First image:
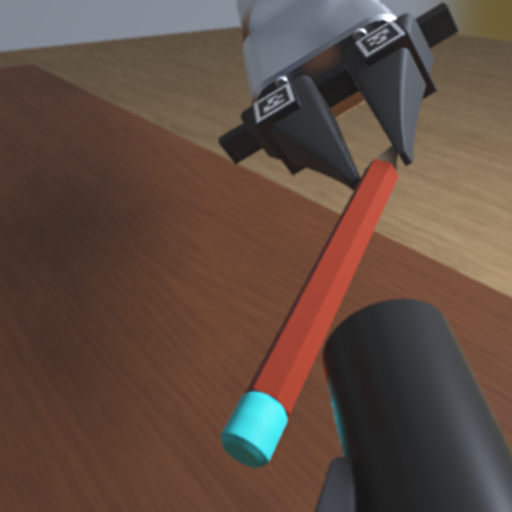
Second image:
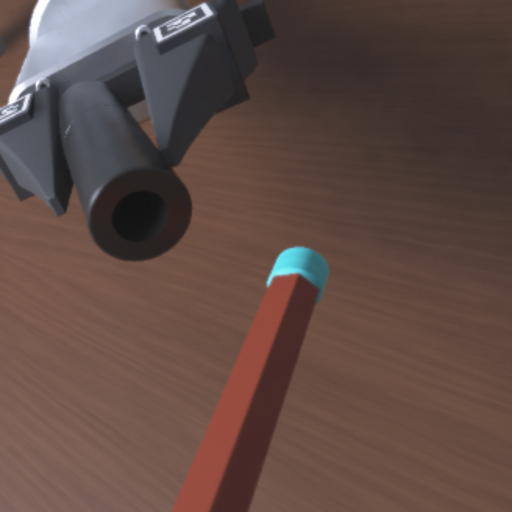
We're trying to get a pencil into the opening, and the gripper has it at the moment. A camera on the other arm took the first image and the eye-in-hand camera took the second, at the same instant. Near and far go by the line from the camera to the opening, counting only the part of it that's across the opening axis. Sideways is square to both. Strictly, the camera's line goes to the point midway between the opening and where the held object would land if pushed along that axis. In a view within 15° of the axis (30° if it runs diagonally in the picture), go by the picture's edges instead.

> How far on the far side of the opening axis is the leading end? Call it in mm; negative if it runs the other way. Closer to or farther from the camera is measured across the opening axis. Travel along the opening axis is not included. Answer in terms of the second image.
28.8
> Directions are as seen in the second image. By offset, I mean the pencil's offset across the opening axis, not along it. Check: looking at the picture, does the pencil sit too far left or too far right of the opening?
Too far right
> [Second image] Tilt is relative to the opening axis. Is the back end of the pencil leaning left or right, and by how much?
Left, 31°
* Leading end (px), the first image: [241, 455]
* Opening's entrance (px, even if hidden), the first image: [386, 346]
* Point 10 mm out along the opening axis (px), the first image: [370, 299]
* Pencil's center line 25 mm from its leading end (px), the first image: [300, 336]
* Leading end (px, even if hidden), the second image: [303, 265]
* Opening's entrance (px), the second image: [140, 216]
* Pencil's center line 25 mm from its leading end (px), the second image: [274, 342]
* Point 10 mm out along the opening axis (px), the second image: [151, 239]
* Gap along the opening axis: 2.3 mm
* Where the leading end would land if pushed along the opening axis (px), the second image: [298, 259]
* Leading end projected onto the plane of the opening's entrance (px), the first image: [241, 468]
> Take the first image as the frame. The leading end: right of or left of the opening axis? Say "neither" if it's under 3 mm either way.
Left
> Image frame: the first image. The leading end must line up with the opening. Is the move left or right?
Right
